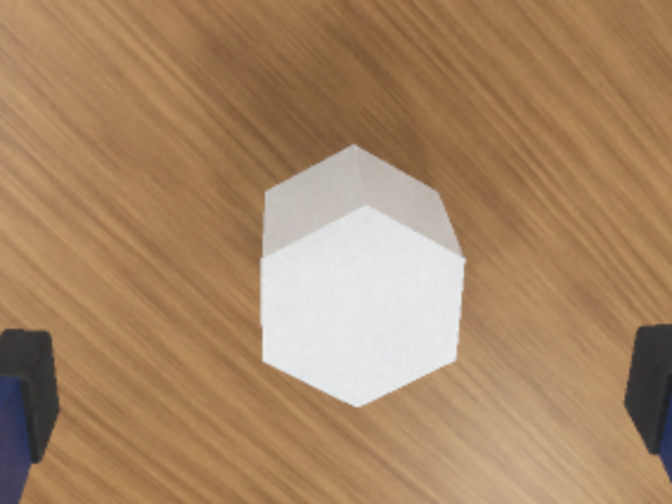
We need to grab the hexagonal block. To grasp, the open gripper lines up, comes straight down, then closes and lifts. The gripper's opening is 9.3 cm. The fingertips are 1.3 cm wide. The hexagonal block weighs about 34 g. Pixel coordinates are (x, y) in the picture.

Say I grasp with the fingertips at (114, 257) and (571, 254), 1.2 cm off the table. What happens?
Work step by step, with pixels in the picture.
Way in: clear.
The fingers overlap it by 2.1 cm from their tips.
Width at the pads: 3.5 cm
Once gripped, the pads press on it head-on.
Weight: about 34 g
Center of mass: (355, 271), 0.1 cm horizontally from the middle of where it's gripped
The pads can hold that.
Answer: It's held firmly, and lifts cleanly.
